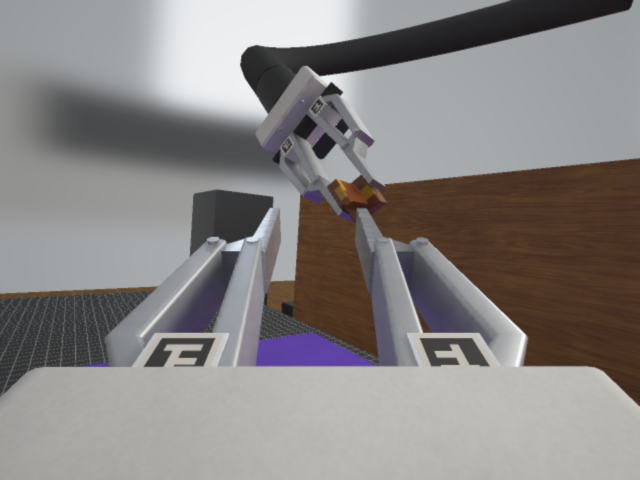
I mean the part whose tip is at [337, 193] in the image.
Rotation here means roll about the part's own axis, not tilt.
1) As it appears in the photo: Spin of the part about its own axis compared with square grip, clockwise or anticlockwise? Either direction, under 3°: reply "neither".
Clockwise
